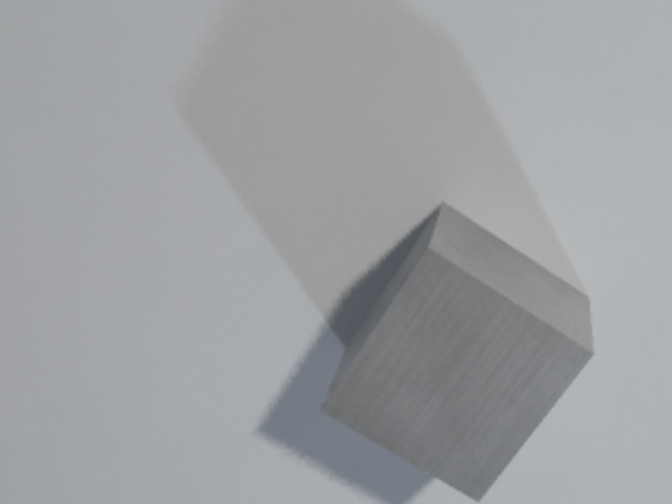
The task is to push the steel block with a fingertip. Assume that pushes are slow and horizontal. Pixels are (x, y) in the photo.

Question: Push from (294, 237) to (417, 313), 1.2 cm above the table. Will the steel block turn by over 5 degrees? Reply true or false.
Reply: false
